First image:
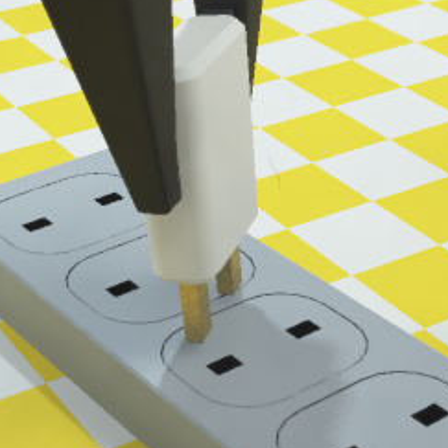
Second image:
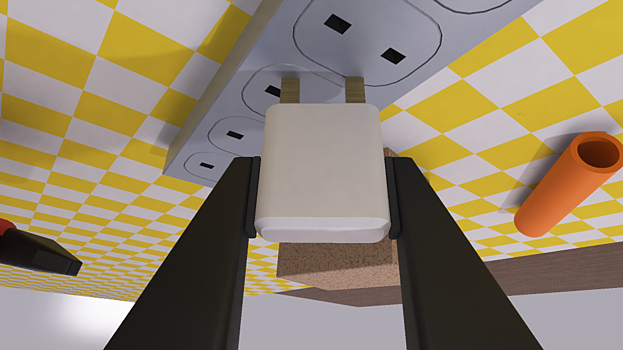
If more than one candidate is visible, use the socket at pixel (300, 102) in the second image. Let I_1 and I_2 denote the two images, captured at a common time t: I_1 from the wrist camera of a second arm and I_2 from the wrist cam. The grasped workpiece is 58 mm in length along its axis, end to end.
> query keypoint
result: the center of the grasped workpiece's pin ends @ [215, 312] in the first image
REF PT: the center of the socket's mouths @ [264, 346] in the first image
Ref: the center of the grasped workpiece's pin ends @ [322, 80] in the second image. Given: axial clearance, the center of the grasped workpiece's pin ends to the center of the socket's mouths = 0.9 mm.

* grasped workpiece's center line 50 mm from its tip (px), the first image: [191, 83]
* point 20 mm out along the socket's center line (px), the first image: [267, 264]
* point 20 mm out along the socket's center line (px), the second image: [296, 147]
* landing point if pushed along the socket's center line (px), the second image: [322, 78]
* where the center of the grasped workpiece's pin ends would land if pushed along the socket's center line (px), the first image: [215, 315]

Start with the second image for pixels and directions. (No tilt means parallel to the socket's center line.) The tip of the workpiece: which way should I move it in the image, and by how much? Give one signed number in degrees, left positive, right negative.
-2°

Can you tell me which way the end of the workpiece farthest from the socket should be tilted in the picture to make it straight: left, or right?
Left

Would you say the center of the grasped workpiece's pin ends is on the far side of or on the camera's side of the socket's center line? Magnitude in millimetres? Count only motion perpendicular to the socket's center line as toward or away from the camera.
camera's side, 15 mm

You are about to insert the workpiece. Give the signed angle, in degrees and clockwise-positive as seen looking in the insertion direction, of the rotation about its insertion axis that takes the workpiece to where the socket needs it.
+34°

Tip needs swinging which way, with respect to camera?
Toward the camera.

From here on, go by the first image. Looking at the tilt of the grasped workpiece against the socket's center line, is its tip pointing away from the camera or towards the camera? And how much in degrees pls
towards, 4 degrees

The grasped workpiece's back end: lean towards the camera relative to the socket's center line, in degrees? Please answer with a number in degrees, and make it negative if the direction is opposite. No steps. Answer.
-4

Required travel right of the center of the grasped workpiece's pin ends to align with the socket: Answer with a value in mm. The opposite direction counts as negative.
+11

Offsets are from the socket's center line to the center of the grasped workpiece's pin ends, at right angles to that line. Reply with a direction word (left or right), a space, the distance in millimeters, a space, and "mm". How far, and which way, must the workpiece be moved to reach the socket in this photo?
right 11 mm

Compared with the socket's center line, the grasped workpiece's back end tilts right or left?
left

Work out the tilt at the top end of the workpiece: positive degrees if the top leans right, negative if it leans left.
-5°
